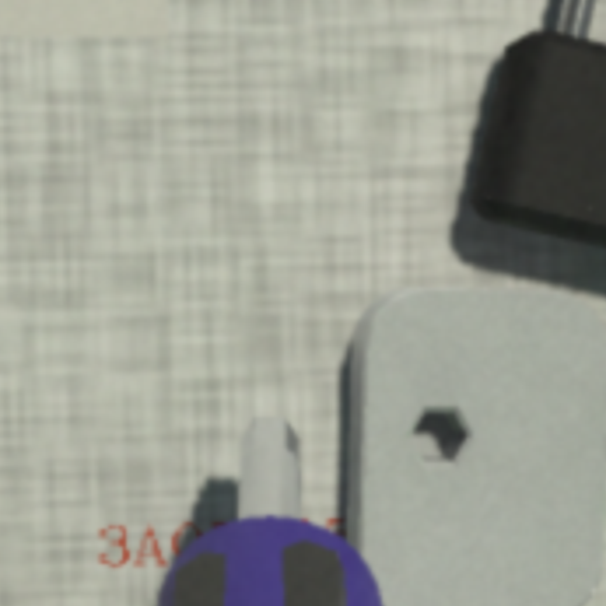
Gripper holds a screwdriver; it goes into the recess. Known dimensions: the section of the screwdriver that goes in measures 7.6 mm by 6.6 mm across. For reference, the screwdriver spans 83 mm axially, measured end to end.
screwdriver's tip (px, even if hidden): (269, 437)
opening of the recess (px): (440, 436)
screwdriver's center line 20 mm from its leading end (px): (269, 508)
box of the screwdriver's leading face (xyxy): [246, 417, 293, 457]
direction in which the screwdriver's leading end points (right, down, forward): [0.00, -0.40, 0.91]
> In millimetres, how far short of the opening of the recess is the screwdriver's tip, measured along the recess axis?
Can't tell exactly from nearly end-on: about 0 to 25 mm. A look from the side would help.
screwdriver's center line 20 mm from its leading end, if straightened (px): (290, 452)
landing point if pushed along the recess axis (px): (261, 431)
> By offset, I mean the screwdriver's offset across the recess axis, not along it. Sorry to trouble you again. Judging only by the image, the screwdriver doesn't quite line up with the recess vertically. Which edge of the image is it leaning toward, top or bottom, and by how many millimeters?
Top, 0.9 mm
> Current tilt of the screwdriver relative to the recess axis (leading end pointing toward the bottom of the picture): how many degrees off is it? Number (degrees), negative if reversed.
-20
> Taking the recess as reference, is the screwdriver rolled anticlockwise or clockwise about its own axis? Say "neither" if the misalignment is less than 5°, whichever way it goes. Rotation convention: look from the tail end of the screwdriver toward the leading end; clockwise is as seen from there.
neither
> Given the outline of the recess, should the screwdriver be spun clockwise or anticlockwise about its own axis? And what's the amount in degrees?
2° clockwise
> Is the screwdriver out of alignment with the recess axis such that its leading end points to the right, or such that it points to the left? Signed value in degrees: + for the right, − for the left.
7
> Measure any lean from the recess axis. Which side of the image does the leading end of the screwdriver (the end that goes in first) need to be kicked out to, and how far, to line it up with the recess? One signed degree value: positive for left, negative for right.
7°
